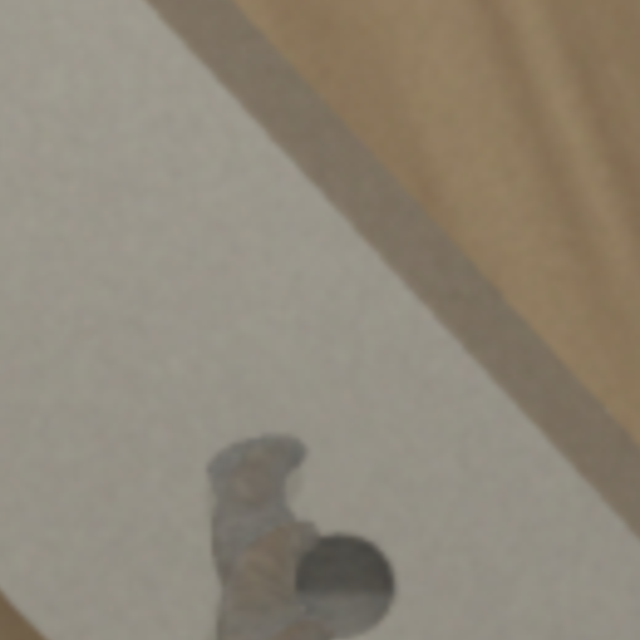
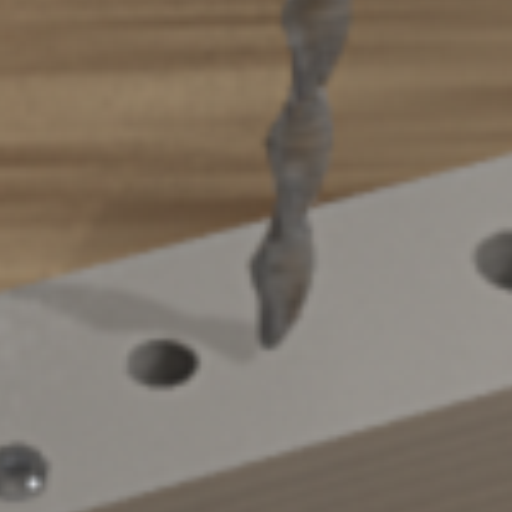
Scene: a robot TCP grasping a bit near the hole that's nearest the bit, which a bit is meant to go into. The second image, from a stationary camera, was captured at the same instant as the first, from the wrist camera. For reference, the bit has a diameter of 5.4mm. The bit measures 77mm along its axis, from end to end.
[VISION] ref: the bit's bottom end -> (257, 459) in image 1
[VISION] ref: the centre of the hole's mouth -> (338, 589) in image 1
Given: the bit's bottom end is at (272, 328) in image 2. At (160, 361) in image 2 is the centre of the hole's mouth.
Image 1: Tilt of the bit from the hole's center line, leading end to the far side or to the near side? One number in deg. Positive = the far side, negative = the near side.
5
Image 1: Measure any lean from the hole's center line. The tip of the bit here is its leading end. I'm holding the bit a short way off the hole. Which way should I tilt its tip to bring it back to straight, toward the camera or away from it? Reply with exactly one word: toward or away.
toward
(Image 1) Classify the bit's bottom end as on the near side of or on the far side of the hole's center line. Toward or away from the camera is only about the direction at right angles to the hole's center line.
near side
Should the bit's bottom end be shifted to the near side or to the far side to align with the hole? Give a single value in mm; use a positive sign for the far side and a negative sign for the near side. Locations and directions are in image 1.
8.8
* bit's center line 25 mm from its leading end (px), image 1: (274, 626)
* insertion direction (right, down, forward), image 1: [-0.04, -0.15, 0.99]
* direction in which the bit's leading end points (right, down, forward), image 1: [-0.05, -0.07, 1.00]
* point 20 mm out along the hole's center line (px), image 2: (160, 180)
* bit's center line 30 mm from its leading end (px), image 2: (310, 55)
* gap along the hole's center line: 2.4 mm
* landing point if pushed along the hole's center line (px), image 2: (272, 349)
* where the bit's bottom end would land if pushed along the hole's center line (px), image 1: (256, 442)
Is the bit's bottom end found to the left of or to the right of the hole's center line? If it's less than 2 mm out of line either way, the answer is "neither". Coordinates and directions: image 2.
right
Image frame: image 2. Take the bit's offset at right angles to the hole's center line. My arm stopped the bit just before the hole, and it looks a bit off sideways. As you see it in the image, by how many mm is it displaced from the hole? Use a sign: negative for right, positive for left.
-9.4 mm
